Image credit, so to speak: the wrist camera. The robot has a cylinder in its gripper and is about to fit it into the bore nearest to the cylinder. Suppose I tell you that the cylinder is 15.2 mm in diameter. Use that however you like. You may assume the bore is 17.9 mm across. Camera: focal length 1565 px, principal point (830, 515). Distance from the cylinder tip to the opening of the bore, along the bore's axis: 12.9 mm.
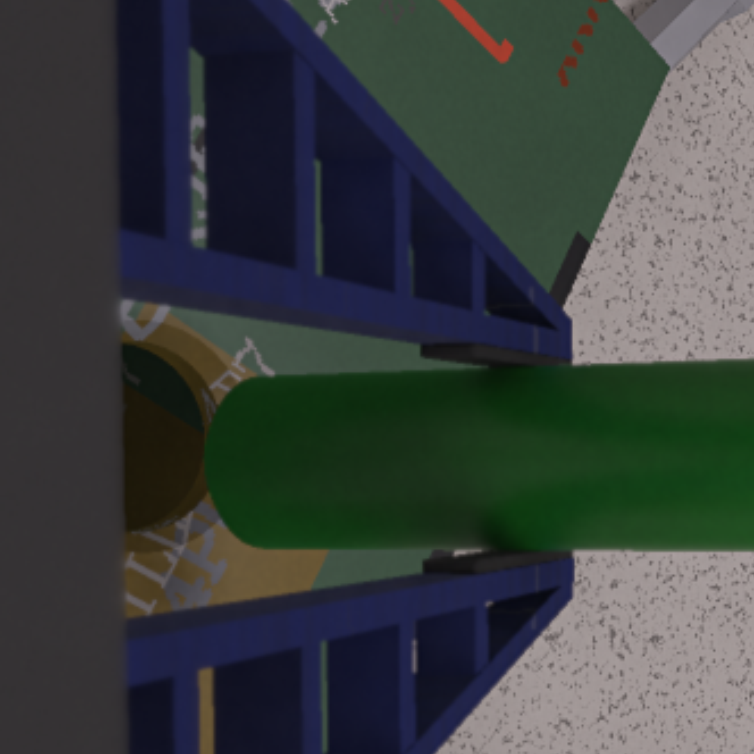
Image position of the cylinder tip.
(252, 462)

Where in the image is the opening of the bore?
(146, 436)

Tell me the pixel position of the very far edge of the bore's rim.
(233, 436)

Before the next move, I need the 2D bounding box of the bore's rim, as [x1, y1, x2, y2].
[50, 339, 233, 532]

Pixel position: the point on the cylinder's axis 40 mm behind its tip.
(666, 456)

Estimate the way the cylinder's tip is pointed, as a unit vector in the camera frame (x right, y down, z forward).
[-0.95, 0.00, 0.32]

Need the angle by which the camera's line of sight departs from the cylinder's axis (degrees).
51 degrees

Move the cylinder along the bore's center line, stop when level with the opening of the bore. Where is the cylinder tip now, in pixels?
(172, 462)

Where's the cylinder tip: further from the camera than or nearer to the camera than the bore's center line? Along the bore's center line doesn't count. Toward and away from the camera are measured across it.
Further

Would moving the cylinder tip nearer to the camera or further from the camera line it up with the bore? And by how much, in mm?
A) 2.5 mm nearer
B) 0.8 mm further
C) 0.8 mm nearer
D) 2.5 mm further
A

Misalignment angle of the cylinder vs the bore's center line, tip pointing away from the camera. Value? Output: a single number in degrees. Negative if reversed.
-19

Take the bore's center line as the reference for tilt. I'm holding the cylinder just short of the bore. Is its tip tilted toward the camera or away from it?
Toward the camera.

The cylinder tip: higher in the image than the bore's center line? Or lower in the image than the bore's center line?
Lower

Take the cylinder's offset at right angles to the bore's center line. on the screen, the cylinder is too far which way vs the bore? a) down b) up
a

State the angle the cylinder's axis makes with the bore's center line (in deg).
19 degrees

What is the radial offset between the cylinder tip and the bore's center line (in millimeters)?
3.5 mm
